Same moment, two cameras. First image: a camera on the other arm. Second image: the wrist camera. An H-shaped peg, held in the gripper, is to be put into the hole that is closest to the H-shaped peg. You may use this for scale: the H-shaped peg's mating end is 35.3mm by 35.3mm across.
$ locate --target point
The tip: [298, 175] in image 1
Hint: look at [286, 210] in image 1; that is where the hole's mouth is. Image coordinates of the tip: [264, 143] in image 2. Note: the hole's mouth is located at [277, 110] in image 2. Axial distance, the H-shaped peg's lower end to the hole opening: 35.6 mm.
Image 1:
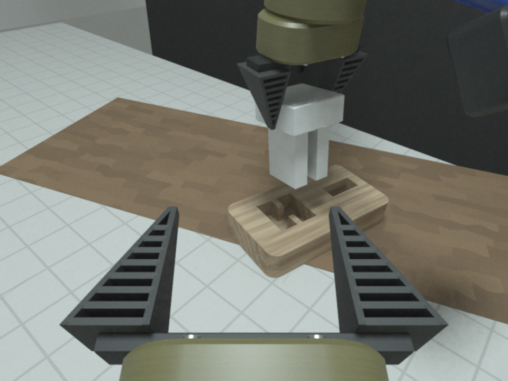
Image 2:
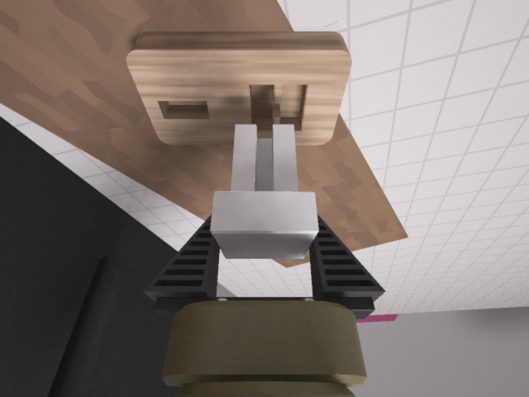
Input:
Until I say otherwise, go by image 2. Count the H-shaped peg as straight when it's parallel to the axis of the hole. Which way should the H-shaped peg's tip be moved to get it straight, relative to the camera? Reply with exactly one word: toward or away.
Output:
away
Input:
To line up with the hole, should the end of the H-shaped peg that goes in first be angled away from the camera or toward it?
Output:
away
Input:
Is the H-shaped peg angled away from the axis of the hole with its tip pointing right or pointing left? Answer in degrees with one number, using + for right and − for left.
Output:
+0.4
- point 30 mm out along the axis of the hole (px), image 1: [289, 183]
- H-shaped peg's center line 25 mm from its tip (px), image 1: [298, 148]
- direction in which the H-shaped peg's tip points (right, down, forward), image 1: [0.05, 0.87, 0.49]
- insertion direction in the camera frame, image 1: [-0.03, 0.80, 0.60]
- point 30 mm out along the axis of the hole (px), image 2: [278, 137]
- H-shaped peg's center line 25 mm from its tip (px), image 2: [264, 175]
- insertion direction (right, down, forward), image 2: [0.00, -0.81, 0.59]
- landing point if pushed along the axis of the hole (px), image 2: [264, 110]
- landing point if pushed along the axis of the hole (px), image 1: [294, 206]
